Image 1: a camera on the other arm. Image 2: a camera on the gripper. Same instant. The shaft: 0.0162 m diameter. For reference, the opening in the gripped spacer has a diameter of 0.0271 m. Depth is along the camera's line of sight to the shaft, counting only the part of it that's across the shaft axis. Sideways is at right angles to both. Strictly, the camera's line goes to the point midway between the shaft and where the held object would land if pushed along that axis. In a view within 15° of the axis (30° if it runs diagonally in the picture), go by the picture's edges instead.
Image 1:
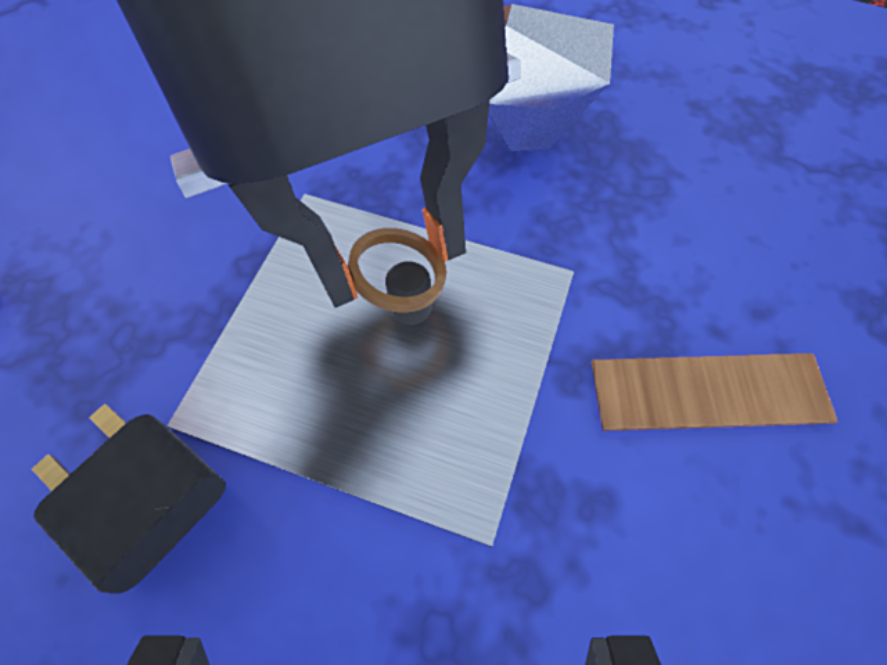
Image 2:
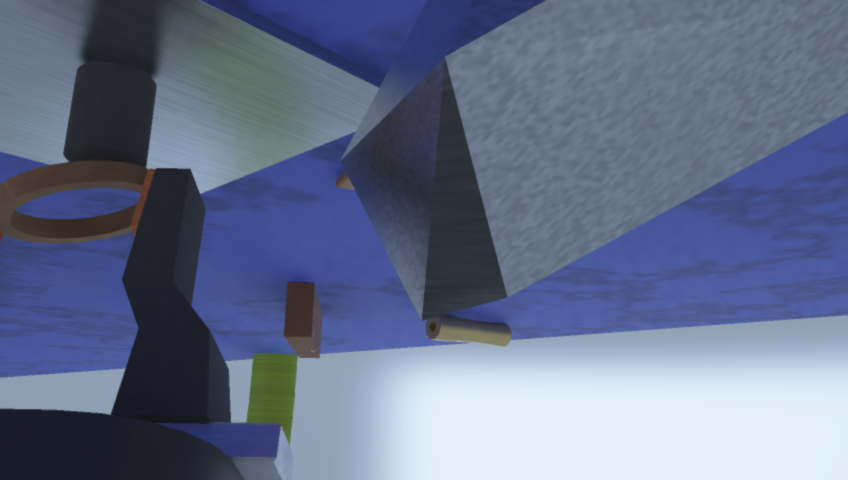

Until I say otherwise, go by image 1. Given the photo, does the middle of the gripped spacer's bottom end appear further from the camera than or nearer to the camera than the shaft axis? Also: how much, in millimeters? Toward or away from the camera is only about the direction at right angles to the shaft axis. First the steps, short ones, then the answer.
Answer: Image 1: leading end at (396, 273), shaft at (407, 277)
Image 2: leading end at (81, 194), shaft at (104, 169)
Let g be the gap along the axis, d the offset away from image 1's camera, and s the offset to the right in image 1
s ≈ -3.7 mm
In image 1 it looks 1.7 mm out along the axis: 0.54 g + 0.84 d + 0.01 s = 1.7
In image 2 it looks 6.0 mm out along the axis: 0.95 g - 0.32 d - 0.03 s = 6.0
Solving: g = 5.7 mm, d = -1.6 mm
Answer: 1.6 mm nearer
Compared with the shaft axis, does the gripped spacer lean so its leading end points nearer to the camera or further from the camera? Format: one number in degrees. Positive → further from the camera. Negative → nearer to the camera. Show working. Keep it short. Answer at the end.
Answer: Leading end at (396, 273)
10 mm back along its center line: (401, 253)
If it were straight, that would be at (394, 256)
The difference has a component of 2.3 px further from the camera
At about 2.54 px/mm, that's 2.3 / 2.54 = 0.9 mm
Its rear end leans asin(0.9 / 10) = 5° that way, so its leading end points nearer to the camera
Answer: -5
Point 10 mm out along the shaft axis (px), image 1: (406, 261)
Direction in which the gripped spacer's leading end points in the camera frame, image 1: [-0.25, 0.55, 0.80]
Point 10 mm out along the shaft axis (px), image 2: (97, 214)
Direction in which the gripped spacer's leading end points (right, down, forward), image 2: [-0.26, -0.93, 0.25]
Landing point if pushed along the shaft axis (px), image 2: (85, 169)
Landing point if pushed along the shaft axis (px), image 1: (397, 281)
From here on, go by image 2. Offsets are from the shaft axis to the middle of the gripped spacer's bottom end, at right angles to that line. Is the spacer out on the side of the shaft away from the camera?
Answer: Yes
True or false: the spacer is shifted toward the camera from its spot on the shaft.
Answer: False
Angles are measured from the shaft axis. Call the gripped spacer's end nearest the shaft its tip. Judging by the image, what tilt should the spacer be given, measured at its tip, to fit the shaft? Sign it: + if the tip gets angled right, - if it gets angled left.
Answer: 15°
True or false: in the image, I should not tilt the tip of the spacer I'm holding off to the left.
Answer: True
